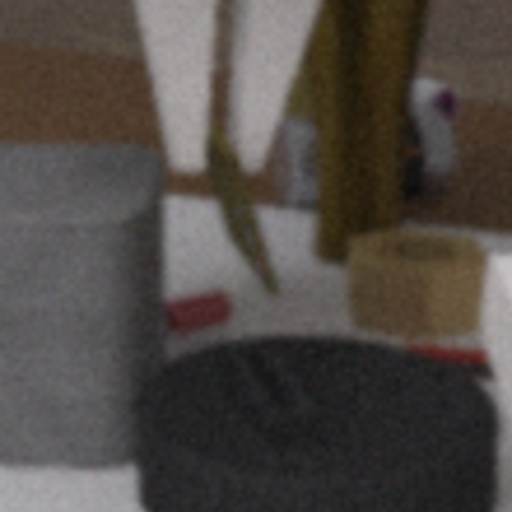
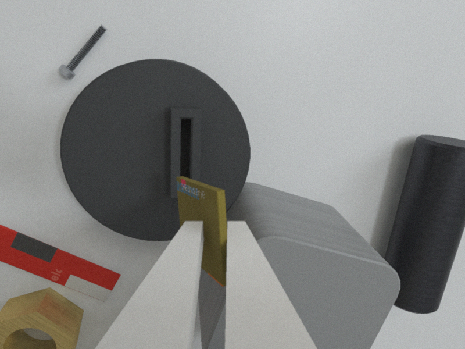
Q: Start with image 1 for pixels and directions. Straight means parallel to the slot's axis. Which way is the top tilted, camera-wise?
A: Toward the camera.

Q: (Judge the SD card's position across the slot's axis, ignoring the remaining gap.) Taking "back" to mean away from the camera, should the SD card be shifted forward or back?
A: forward

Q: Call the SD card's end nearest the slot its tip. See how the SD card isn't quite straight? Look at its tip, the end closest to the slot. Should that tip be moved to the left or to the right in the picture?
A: Left

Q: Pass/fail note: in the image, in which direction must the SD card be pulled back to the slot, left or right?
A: Right

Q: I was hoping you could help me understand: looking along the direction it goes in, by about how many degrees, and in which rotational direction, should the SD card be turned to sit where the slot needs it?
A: 3.3° clockwise

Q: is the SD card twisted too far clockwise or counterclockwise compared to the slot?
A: counterclockwise
